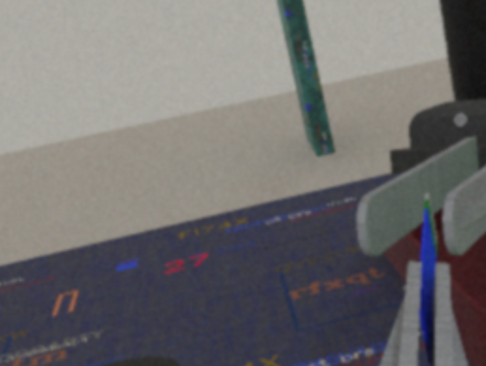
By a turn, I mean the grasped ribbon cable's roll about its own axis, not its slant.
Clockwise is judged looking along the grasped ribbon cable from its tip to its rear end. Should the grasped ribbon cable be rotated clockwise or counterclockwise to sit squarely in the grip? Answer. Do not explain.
Counterclockwise
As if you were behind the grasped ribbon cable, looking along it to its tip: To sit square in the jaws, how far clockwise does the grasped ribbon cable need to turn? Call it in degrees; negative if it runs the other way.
13
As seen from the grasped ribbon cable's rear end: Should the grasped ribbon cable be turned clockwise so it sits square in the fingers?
Yes
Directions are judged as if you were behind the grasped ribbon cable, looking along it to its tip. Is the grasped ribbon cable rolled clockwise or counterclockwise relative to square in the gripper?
Counterclockwise
